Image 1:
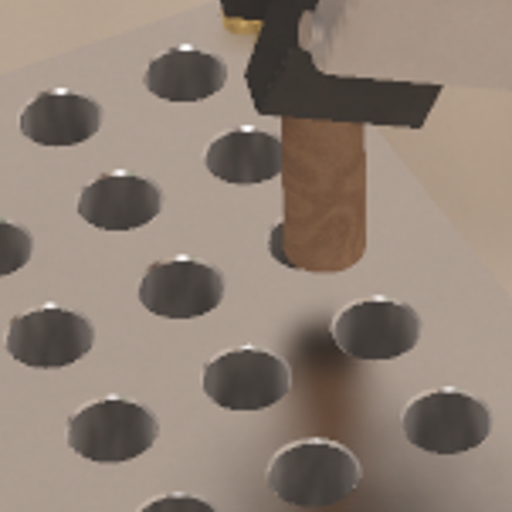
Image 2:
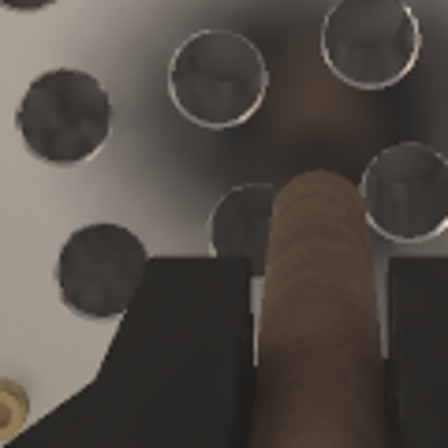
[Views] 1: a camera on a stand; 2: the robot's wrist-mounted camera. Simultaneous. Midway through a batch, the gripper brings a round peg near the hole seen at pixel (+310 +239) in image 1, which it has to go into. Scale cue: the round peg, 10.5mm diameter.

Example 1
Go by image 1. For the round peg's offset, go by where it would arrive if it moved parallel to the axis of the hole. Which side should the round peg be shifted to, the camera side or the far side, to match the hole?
The far side, 10.3 mm.
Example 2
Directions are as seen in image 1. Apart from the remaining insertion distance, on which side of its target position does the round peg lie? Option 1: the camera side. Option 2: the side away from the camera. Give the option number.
1
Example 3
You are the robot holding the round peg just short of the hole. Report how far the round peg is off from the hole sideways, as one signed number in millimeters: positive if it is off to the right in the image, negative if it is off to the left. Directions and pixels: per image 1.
+1.9 mm
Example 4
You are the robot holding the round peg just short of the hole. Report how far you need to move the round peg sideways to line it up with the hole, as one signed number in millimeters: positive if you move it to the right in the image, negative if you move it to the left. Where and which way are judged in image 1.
-1.9 mm
